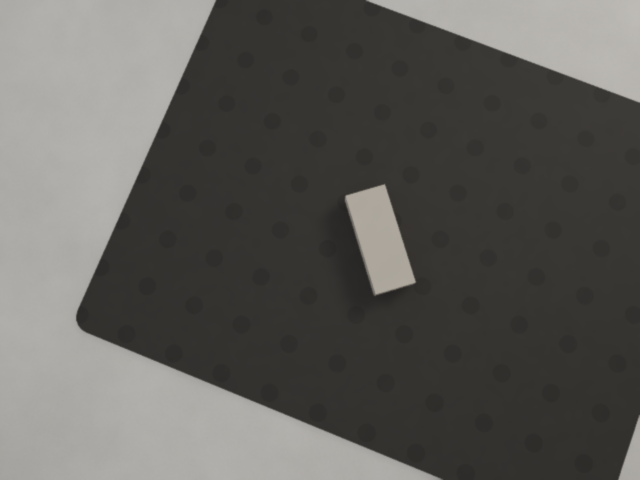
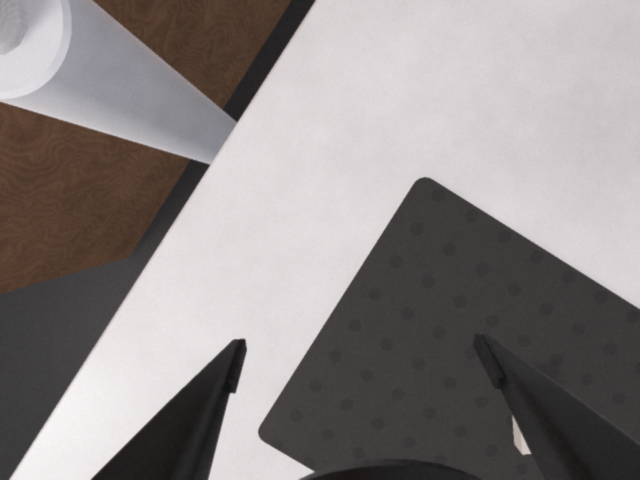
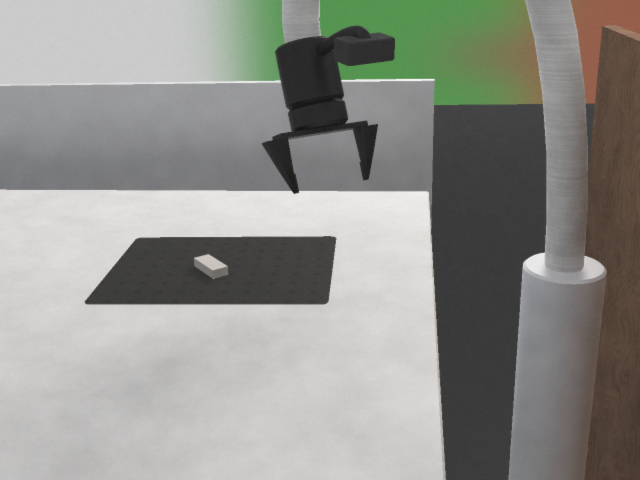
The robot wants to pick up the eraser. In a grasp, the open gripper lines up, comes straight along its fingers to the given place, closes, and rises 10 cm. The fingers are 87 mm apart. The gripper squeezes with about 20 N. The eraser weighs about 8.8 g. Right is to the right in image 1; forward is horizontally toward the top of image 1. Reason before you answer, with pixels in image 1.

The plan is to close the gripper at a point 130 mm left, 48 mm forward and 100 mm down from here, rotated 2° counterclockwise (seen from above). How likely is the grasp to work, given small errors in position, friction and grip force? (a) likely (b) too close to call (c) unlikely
Open fingertips: (305, 295) and (478, 252)
Their height above the table: 7 mm
Way in: clear.
The fingers overlap it by 5 mm from their tips.
Width at the pads: 19 mm
Once gripped, the pads press on it head-on.
Weight: about 8.8 g
Center of mass: (379, 240)
The pads can hold that.
Answer: a
